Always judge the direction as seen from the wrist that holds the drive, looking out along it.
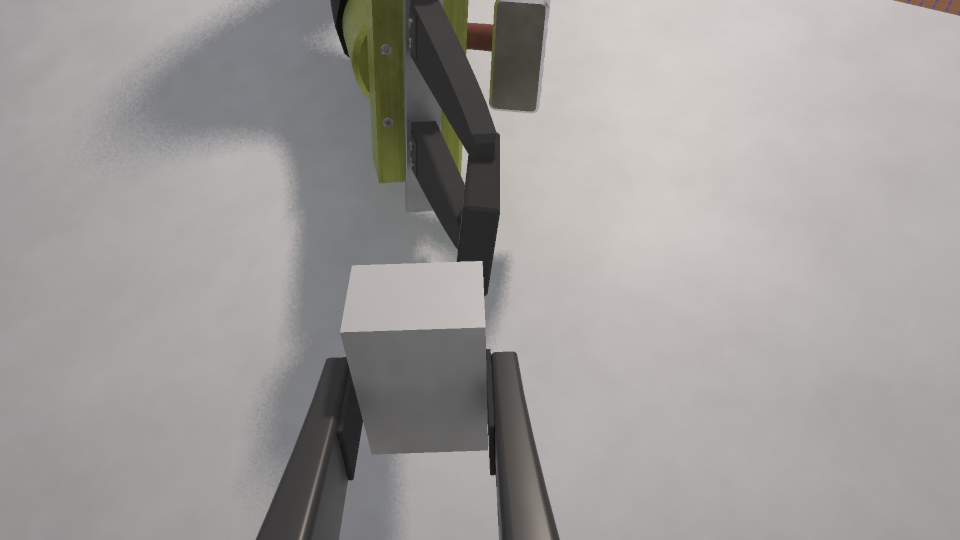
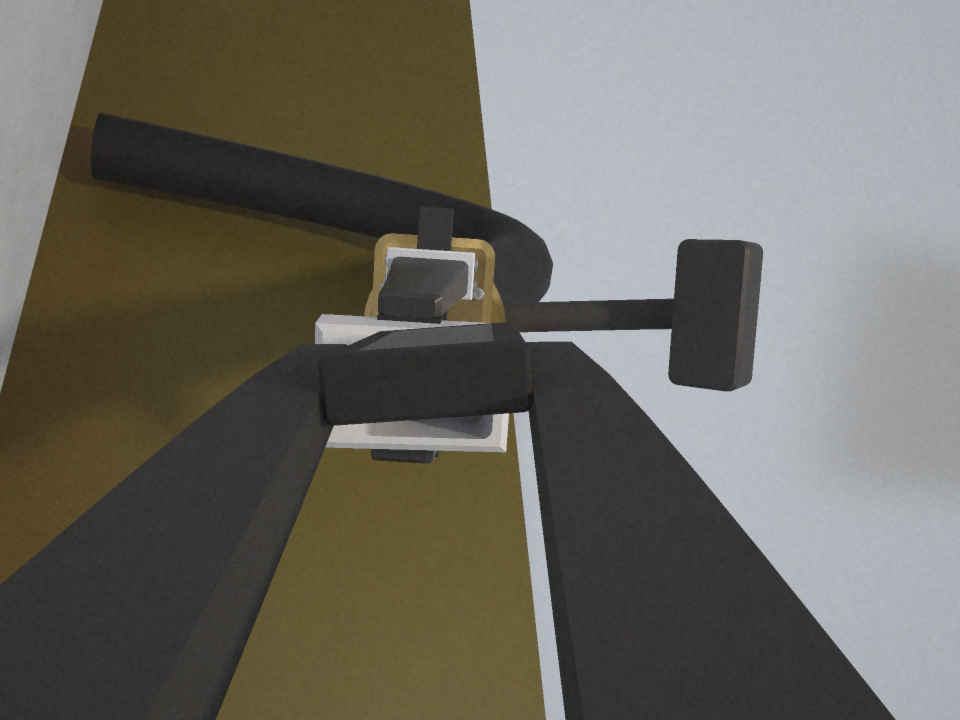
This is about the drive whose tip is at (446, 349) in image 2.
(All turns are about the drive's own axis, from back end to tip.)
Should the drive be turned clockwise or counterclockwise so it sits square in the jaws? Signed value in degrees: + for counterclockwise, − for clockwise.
-3

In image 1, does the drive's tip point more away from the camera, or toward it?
toward
